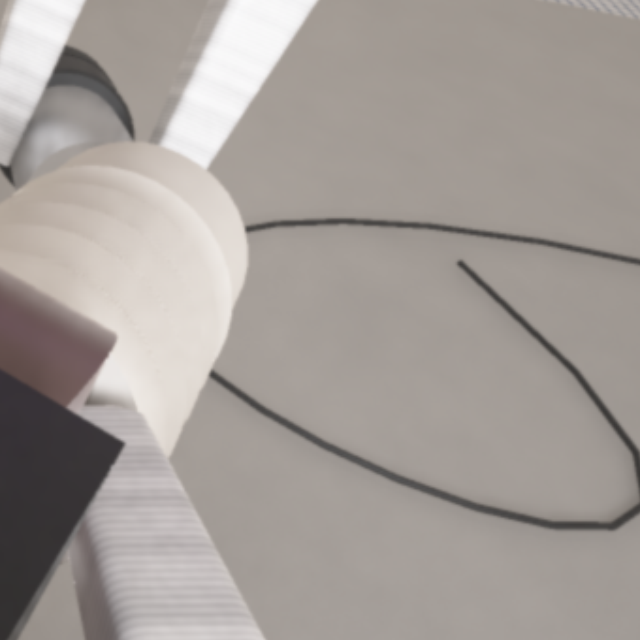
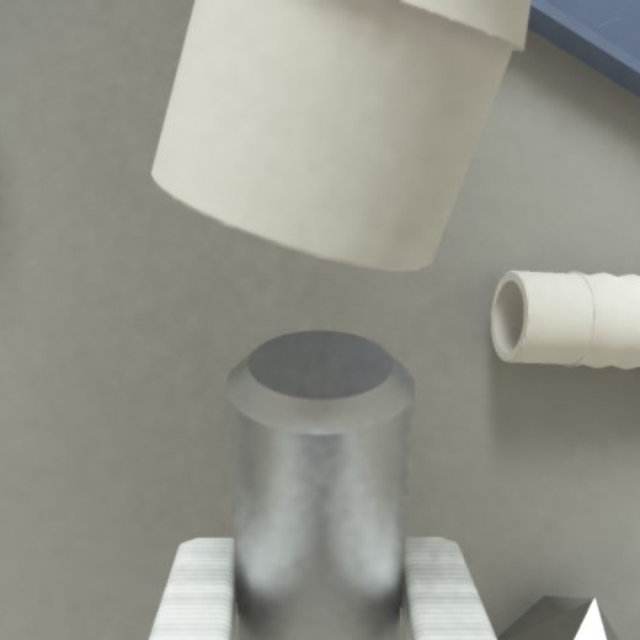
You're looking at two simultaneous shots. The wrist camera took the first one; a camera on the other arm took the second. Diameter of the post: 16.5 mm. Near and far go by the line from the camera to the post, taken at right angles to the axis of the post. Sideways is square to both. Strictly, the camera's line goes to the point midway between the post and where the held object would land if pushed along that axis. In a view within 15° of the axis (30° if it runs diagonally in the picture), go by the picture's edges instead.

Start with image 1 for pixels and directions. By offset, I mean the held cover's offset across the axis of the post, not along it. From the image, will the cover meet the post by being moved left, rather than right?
Yes
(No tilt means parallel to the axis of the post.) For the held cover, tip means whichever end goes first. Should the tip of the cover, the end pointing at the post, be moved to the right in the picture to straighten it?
No
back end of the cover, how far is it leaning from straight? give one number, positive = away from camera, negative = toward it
-9°
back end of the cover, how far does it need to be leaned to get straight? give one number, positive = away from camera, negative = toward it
+9°
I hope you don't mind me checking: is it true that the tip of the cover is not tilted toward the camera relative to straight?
Yes
